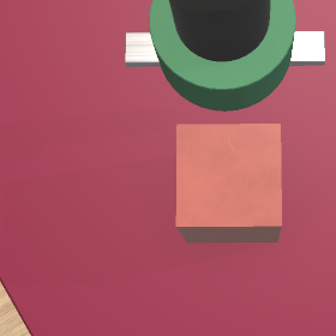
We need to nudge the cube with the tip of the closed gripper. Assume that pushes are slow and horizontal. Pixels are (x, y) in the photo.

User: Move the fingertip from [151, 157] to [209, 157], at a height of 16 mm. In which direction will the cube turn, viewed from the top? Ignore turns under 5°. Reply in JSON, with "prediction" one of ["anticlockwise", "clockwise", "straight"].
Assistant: {"prediction": "clockwise"}
